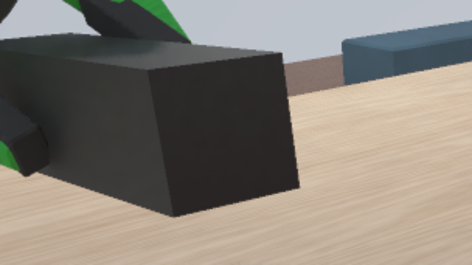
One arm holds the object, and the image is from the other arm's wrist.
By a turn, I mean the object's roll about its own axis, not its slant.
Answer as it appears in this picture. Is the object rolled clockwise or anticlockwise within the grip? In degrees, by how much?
clockwise, 21 degrees
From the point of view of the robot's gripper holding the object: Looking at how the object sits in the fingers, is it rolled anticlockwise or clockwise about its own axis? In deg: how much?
anticlockwise, 21 degrees
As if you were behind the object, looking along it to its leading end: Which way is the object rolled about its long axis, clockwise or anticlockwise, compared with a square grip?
anticlockwise
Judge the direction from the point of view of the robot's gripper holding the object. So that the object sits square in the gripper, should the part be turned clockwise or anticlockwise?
clockwise
